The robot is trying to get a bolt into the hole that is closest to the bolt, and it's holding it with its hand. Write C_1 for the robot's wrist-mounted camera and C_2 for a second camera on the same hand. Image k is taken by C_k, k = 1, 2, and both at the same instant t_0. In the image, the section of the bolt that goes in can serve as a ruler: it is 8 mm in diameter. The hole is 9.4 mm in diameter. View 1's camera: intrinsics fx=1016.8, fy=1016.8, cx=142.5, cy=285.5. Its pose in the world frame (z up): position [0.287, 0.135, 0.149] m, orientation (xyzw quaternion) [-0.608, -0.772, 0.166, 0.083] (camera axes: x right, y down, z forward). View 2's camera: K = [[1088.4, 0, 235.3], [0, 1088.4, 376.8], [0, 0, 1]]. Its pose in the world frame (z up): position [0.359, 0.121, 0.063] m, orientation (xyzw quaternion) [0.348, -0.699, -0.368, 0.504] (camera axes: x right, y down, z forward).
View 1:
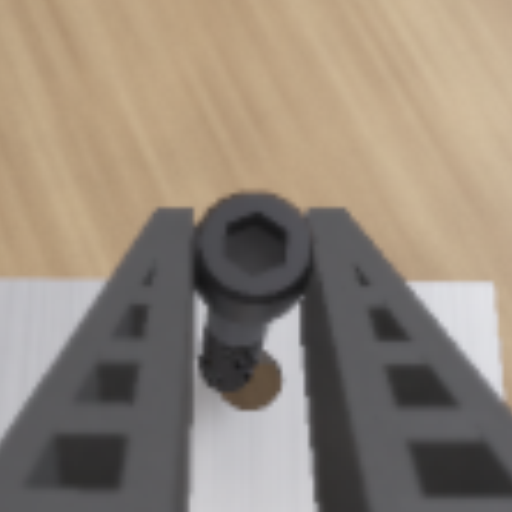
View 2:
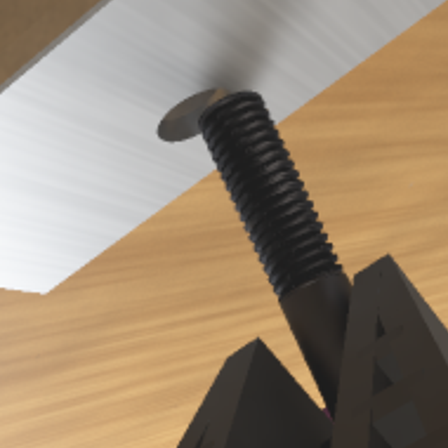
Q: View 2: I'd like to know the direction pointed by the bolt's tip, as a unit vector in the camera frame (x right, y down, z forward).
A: [-0.40, -0.89, 0.21]
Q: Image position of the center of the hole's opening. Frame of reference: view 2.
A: x=195, y=115
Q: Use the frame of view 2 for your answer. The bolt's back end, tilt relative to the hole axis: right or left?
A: Left
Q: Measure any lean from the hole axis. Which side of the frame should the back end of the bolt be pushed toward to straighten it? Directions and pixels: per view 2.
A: Right
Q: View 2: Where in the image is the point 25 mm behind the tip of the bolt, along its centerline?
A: x=323, y=312
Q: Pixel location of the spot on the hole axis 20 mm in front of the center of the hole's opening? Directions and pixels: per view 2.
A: x=279, y=270
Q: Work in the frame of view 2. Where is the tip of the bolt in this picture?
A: x=229, y=110
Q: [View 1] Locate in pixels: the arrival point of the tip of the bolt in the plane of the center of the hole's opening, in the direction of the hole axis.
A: x=226, y=369
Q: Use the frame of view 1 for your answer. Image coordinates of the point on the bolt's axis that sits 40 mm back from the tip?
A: x=251, y=261
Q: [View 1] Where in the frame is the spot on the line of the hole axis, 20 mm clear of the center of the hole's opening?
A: x=253, y=334
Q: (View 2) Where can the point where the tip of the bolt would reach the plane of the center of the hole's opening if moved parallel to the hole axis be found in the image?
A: x=224, y=101
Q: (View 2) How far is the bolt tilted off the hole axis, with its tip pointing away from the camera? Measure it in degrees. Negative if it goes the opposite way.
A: -0.5
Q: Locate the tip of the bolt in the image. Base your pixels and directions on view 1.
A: x=226, y=366
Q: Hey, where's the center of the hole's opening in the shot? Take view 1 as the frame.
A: x=249, y=378
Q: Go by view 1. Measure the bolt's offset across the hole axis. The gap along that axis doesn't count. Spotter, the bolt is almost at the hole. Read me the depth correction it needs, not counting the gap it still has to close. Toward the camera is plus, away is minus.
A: +1 mm
